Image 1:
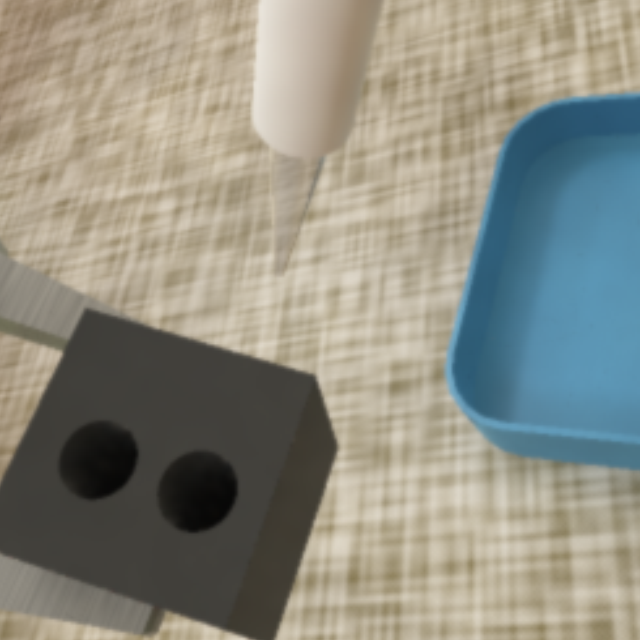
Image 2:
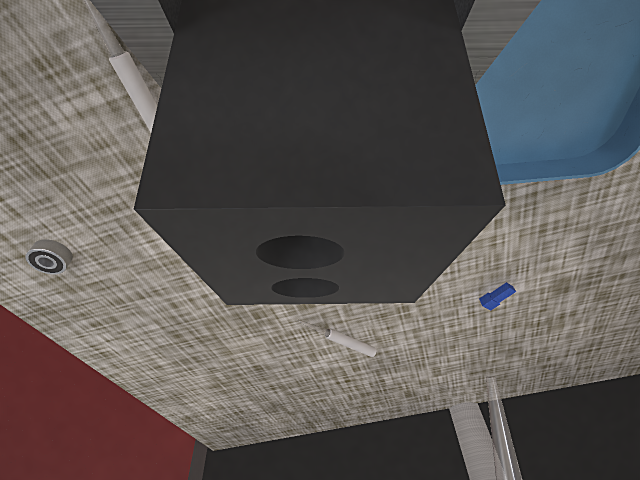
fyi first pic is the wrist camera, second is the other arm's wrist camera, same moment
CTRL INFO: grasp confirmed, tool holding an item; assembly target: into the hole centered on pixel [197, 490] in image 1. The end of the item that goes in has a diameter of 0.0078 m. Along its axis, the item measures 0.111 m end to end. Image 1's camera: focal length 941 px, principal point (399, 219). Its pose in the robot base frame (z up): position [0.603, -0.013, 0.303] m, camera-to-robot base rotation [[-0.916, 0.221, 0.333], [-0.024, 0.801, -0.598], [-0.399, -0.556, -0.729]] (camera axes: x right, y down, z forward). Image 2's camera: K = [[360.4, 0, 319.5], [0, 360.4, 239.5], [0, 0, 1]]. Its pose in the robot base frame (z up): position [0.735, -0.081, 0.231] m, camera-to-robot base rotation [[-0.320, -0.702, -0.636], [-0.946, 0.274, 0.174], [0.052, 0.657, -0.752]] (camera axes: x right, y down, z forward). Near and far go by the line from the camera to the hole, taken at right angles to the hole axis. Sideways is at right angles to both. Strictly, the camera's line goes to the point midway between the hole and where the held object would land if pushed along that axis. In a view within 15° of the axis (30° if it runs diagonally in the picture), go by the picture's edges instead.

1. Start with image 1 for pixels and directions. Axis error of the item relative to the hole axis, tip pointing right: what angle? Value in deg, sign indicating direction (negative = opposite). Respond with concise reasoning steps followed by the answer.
Tip at (279, 272)
50 mm back along its center line: (309, 79)
If it were straight, that would be at (217, 80)
The difference has a component of 79.1 px right
At about 9.33 px/mm, that's 79.1 / 9.33 = 8.5 mm
Its back end leans asin(8.5 / 50) = 10° that way, so its tip points left
So: -10
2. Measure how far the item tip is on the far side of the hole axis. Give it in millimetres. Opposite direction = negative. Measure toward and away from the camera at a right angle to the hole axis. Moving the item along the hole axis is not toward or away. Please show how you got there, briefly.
Image 1: tip at (279, 272), hole at (197, 490)
Image 2: tip at (490, 377), hole at (305, 288)
Let g be the gap along the axis, d the offset away from image 1's camera, and s the offset to the right in image 1
s ≈ 26.5 mm
In image 1 it looks 13.4 mm out along the axis: 0.29 g + 0.91 d - 0.29 s = 13.4
In image 2 it looks 15.1 mm out along the axis: 0.96 g - 0.22 d + 0.18 s = 15.1
Solving: g = 15.0 mm, d = 18.4 mm
So: +18.4
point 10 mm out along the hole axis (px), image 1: (183, 477)
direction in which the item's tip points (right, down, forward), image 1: [-0.17, 0.46, 0.87]
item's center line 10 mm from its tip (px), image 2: (502, 440)
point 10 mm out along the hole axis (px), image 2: (305, 345)
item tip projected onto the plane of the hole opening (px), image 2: (474, 292)
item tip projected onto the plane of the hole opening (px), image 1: (291, 309)
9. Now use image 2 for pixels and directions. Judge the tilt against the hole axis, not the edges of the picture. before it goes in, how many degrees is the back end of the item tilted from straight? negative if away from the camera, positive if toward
-11°
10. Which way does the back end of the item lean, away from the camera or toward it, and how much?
Away from the camera, 11 degrees.
